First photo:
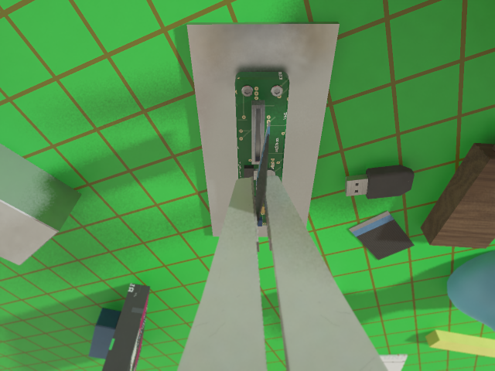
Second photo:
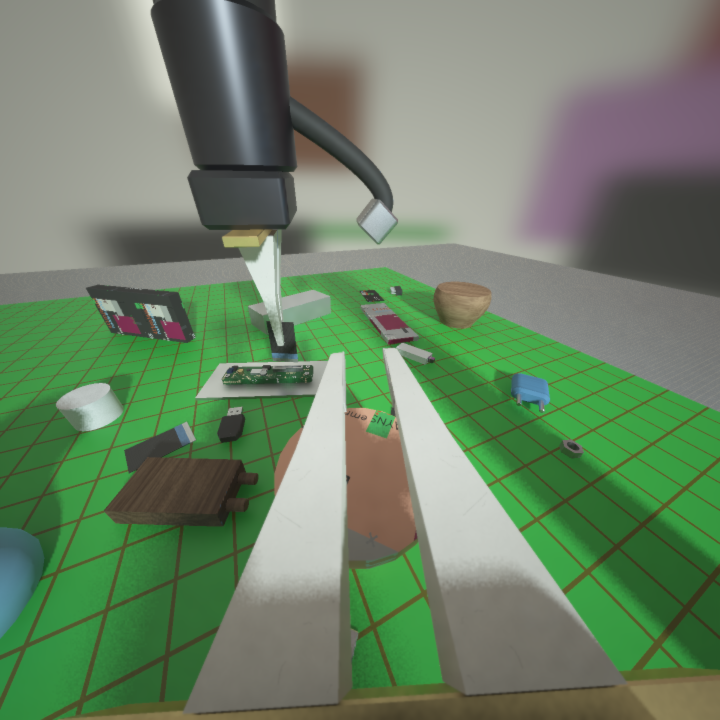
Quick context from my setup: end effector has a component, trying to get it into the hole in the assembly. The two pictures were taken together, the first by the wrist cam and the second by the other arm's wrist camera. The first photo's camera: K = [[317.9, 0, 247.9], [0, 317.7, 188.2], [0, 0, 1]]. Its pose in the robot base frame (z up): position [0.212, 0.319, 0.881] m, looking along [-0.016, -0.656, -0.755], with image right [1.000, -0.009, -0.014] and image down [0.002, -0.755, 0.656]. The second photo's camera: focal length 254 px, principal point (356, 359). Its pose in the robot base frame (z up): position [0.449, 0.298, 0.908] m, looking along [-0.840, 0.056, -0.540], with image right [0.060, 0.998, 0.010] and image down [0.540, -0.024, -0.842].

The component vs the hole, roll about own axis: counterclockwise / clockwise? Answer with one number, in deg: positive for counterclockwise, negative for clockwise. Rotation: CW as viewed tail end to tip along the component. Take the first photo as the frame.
-9
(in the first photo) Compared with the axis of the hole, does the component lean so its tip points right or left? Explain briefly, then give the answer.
Tip at (263, 148)
30 mm back along its center line: (260, 191)
If it were straight, that would be at (265, 191)
The difference has a component of 4.8 px left
At about 2.59 px/mm, that's 4.8 / 2.59 = 1.9 mm
Its tail end leans asin(1.9 / 30) = 4° that way, so its tip points right
Answer: Right
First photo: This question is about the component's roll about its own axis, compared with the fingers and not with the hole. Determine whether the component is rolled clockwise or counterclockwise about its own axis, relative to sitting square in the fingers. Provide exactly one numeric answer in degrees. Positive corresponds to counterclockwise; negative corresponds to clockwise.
-13
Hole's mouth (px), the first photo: (257, 136)
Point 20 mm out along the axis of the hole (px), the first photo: (258, 161)
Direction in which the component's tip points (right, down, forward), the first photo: [0.08, -0.65, 0.75]
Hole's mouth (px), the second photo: (287, 366)
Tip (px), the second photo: (285, 361)
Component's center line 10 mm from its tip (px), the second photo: (284, 353)
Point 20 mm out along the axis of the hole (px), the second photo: (285, 351)
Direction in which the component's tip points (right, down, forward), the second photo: [-0.01, 0.87, 0.49]
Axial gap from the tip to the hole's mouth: 8.3 mm
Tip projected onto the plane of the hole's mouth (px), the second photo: (286, 367)
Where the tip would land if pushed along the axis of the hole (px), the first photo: (263, 138)
